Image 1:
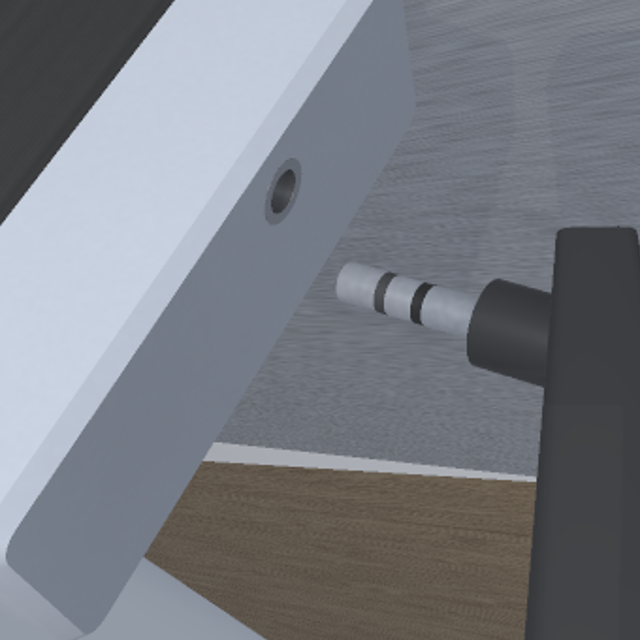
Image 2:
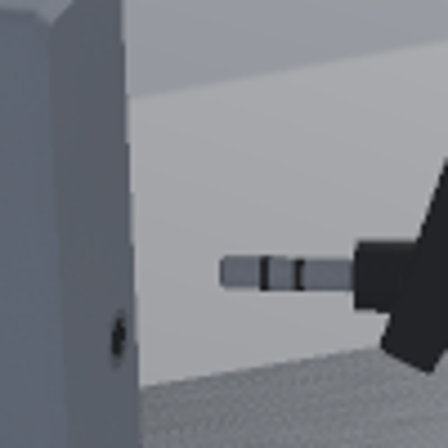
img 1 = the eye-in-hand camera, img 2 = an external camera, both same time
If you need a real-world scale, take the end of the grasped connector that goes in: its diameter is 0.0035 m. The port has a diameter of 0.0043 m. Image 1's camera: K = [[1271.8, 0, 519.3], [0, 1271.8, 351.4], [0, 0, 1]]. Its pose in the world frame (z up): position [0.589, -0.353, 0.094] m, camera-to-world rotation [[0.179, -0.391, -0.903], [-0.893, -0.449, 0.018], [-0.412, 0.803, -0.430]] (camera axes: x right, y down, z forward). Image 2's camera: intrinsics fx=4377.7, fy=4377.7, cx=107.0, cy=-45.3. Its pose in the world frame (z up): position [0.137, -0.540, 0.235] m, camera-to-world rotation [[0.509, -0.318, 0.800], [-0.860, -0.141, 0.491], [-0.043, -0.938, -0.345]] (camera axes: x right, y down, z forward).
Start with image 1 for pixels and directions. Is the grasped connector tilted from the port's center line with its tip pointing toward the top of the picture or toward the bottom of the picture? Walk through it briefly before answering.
Tip at (342, 279)
10 mm back along its center line: (444, 310)
If it were straight, that would be at (447, 321)
The difference has a component of 9.8 px toward the top of the picture
At about 12.03 px/mm, that's 9.8 / 12.03 = 0.8 mm
Its tail end leans asin(0.8 / 10) = 5° that way, so its tip points toward the bottom of the picture
Answer: down

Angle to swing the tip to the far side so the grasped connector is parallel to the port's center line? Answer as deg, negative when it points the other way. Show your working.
Tip at (342, 279)
10 mm back along its center line: (444, 310)
If it were straight, that would be at (447, 321)
The difference has a component of 4.9 px to the near side
At about 3.23 px/mm, that's 4.9 / 3.23 = 1.5 mm
Its tail end leans asin(1.5 / 10) = 9° that way, so its tip points to the far side
Answer: -9

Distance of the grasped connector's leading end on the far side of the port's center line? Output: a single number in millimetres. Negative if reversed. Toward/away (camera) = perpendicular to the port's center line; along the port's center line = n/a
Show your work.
Image 1: tip at (342, 279), port at (283, 191)
Image 2: tip at (220, 271), port at (118, 338)
Let g be the gap along the axis, d the offset away from image 1's camera, and s the offset downward in image 1
s ≈ 5.4 mm
In image 1 it looks 7.2 mm out along the axis: 0.91 g + 0.41 d - 0.01 s = 7.2
In image 2 it looks -7.9 mm across the axis (down is positive): 0.81 d - 0.59 s = -7.9
Solving: g = 10.6 mm, d = -5.8 mm
Answer: -5.8
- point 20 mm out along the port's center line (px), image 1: (481, 267)
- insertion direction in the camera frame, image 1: [-0.91, -0.36, 0.20]
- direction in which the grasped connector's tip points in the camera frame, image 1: [-0.90, -0.27, 0.35]
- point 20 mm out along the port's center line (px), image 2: (304, 358)
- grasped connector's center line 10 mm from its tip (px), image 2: (317, 274)
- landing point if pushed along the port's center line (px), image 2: (123, 262)
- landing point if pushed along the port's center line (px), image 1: (235, 238)
